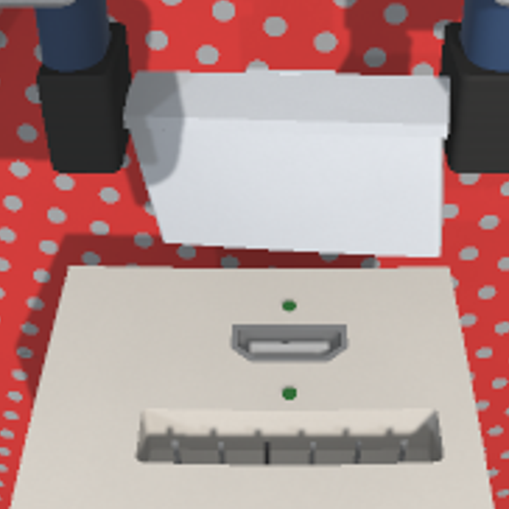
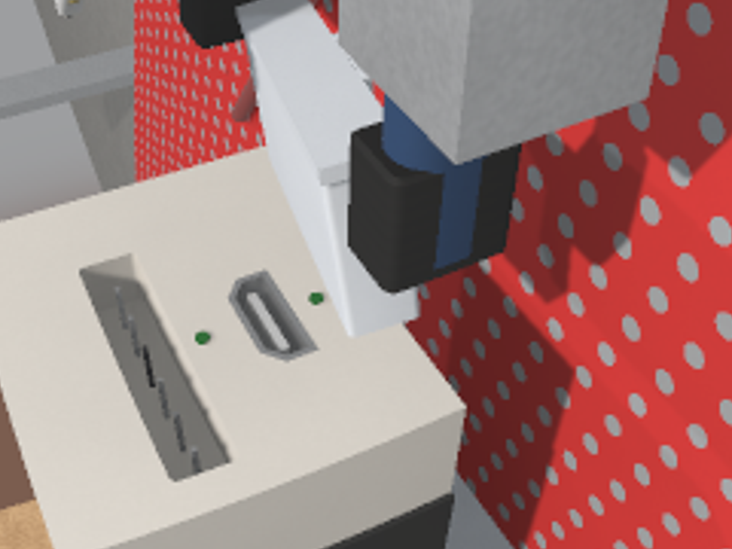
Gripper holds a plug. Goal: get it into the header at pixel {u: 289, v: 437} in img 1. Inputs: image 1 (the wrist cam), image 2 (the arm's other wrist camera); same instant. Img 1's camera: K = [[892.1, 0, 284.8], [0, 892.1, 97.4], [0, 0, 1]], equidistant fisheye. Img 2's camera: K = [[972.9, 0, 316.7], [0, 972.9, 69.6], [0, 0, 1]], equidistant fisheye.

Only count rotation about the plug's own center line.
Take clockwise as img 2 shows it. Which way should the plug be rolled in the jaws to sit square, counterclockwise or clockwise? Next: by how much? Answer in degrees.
counterclockwise, 10°
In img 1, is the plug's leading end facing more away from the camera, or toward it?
away
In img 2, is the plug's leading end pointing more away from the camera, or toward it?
away
